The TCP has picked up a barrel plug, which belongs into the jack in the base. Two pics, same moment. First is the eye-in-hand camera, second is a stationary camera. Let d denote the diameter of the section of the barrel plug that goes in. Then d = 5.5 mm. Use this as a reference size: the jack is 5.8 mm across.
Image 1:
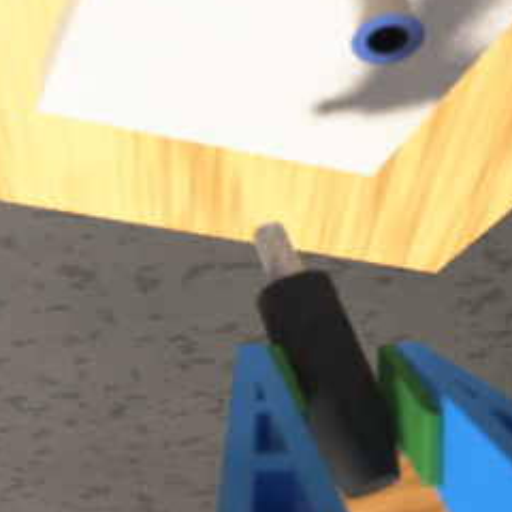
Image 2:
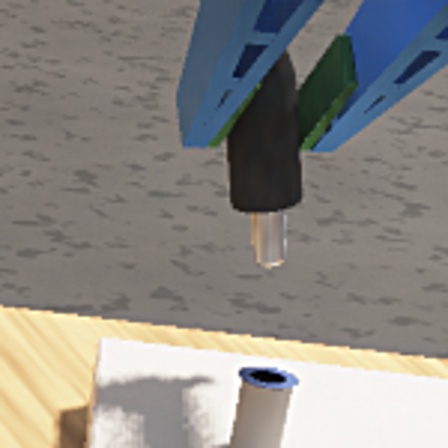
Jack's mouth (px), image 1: [387, 39]
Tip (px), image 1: [266, 227]
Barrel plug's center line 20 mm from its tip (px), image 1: [316, 347]
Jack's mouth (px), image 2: [268, 377]
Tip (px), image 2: [270, 262]
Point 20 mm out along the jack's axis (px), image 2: [292, 254]
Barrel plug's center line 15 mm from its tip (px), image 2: [265, 177]
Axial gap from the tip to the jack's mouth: 7 mm
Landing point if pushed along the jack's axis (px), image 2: [263, 301]
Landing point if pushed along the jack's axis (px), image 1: [262, 190]

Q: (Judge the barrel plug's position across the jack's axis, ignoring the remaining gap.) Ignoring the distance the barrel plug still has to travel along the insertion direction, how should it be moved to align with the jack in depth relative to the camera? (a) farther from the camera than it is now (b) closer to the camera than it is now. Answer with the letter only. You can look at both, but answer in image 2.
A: b

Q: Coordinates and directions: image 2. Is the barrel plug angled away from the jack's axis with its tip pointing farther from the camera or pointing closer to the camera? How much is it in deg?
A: 5 degrees farther

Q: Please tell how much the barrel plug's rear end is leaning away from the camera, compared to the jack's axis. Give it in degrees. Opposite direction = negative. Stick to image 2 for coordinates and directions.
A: -5

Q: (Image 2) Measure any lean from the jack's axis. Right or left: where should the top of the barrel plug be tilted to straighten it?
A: right

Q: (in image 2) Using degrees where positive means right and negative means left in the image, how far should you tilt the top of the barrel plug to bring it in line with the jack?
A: 13°

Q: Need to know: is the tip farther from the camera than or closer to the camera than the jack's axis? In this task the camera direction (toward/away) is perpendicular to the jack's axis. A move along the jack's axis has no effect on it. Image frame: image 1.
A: Farther

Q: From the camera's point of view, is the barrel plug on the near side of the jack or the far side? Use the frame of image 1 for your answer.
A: The far side.
